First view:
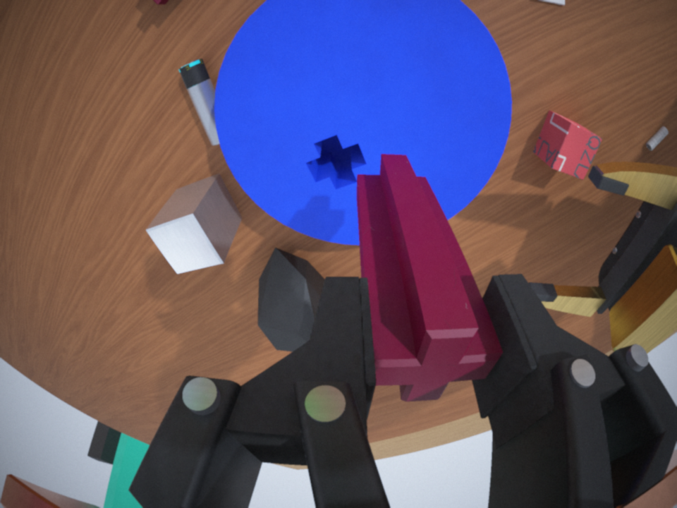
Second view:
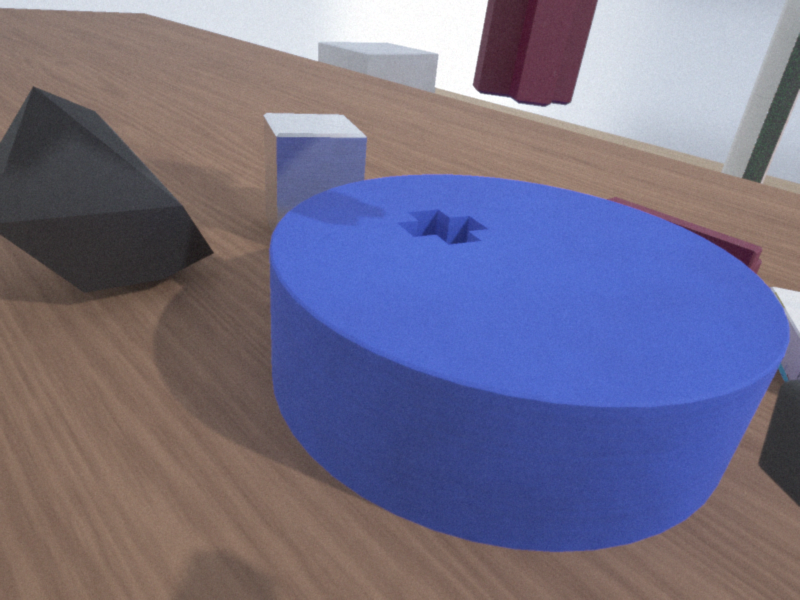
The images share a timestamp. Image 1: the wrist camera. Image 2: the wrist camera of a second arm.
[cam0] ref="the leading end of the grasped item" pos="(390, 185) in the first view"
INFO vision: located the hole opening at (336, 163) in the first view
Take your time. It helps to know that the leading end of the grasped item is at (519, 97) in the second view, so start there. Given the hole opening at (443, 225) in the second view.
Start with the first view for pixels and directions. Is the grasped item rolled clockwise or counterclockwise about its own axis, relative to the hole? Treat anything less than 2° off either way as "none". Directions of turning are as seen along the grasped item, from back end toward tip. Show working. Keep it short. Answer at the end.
Across its tip, its midline runs from (359, 184) to (420, 186)
Matched to the hole, that would run from (361, 194) to (420, 175)
So it's rolled about 22° clockwise
Answer: clockwise
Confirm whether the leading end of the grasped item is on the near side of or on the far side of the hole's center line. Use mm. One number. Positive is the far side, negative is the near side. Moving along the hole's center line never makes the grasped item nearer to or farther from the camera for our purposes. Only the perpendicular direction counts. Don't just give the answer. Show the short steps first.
The first view: tip at (390, 185), hole at (336, 163)
The second view: tip at (519, 97), hole at (443, 225)
Let g be the gap along the axis, d the offset away from the first view's camera, and s the offset to the right in the first view
s ≈ 20.0 mm
In the first view it looks 6.8 mm out along the axis: 0.41 g + 0.9 d - 0.15 s = 6.8
In the second view it looks 33.0 mm out along the axis: 0.93 g - 0.12 d - 0.34 s = 33.0
Solving: g = 41.7 mm, d = -8.1 mm
Answer: -8.1
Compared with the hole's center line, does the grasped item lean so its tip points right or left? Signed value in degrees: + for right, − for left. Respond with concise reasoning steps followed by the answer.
Tip at (390, 185)
50 mm back along its center line: (418, 292)
If it were straight, that would be at (420, 298)
The difference has a component of 2.8 px left
At about 4.65 px/mm, that's 2.8 / 4.65 = 0.6 mm
Its back end leans asin(0.6 / 50) = 1° that way, so its tip points right
Answer: 1
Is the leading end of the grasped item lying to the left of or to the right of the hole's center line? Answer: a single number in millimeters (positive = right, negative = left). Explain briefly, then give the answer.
Tip at (390, 185), hole at (336, 163)
Gap along the axis ≈ 41.6 mm
Pushed straight in, it lands at (377, 142)
Its miss has a component of 43.7 px right
Scale that way ≈ 2.18 px/mm
Offset = 43.7 / 2.18 = 20.0 mm
Answer: 20.0
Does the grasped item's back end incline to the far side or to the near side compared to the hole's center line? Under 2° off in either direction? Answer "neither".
near side
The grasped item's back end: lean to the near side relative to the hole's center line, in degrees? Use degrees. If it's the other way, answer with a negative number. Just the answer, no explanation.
2
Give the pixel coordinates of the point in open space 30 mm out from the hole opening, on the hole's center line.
(335, 195)
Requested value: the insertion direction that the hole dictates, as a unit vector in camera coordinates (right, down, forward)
[0.00, -0.65, 0.76]
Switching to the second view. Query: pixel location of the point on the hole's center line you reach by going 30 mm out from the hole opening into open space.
(457, 125)
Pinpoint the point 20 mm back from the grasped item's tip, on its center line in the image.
(540, 5)
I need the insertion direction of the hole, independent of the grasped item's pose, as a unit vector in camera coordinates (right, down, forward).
[-0.09, 0.86, 0.50]
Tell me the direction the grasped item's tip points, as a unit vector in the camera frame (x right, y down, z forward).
[-0.13, 0.87, 0.48]
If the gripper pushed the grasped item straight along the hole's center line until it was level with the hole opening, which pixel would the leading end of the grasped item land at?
(490, 253)
